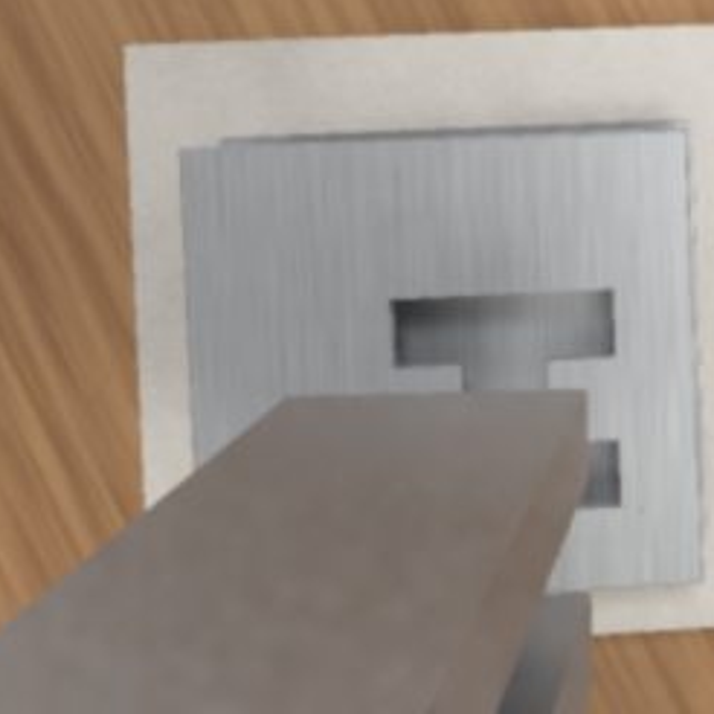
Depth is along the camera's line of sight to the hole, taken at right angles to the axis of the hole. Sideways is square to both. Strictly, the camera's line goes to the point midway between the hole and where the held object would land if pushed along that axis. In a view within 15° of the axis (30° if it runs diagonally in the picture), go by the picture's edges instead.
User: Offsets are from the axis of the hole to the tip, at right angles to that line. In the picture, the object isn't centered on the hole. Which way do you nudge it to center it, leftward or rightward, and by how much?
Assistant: Leftward, 1.4 mm
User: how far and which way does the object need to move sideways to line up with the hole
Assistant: 1.4 mm left
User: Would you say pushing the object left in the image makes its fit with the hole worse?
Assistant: No
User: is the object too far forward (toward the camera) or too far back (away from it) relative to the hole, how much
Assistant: too far forward, 1.7 mm
